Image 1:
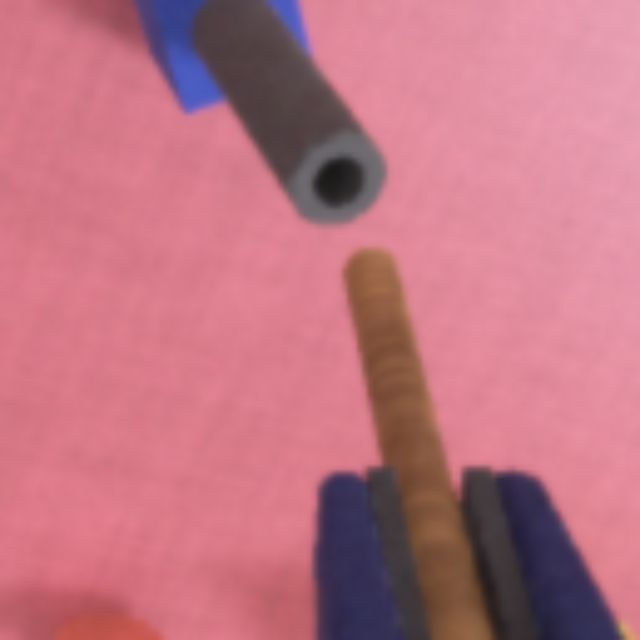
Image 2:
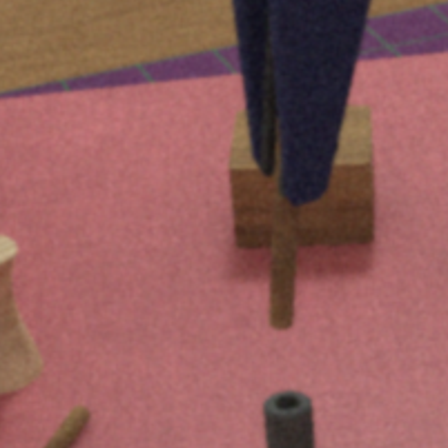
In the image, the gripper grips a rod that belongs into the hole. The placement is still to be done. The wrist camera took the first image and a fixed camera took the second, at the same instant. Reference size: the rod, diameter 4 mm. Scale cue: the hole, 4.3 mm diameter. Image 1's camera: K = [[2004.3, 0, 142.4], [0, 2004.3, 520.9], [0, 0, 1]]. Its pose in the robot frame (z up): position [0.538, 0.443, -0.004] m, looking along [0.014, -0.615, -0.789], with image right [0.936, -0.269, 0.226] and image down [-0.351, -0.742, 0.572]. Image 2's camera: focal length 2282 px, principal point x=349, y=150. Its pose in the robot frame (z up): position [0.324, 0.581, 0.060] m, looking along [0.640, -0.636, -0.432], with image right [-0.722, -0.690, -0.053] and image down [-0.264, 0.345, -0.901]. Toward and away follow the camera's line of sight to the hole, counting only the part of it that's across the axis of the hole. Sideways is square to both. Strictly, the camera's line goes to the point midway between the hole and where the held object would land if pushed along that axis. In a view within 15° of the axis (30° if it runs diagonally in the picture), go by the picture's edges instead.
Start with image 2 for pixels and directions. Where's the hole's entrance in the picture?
x=287, y=402

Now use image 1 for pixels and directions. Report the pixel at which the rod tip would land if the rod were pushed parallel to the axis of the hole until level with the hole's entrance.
x=301, y=166

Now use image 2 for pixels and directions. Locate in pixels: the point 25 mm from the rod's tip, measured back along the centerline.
x=287, y=201

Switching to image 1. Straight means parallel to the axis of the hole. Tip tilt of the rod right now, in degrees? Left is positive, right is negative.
-10°

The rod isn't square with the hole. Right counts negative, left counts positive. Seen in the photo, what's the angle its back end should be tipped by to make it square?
-10°

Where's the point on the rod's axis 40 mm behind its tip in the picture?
x=450, y=616

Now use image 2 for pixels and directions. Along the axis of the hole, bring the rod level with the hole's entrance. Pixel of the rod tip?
x=287, y=414

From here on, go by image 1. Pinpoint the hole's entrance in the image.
x=339, y=182

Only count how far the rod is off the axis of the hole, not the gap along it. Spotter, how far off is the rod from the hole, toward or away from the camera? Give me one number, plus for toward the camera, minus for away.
+3.3 mm

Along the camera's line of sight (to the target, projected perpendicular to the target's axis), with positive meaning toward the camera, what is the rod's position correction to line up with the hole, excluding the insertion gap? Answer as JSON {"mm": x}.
{"mm": -3.3}

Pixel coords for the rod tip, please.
x=369, y=269

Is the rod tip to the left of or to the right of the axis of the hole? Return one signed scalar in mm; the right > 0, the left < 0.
-1.8

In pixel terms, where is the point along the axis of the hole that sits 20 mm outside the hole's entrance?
x=423, y=303

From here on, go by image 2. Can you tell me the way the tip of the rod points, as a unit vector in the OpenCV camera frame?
[-0.06, 0.81, 0.58]

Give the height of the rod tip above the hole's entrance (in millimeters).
17.2 mm

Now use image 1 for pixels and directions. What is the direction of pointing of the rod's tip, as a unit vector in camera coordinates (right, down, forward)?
[-0.02, -0.59, 0.81]

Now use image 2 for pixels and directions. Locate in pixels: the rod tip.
x=280, y=324

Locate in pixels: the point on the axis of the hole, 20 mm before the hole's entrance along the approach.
x=279, y=298

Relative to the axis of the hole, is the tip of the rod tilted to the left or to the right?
Left
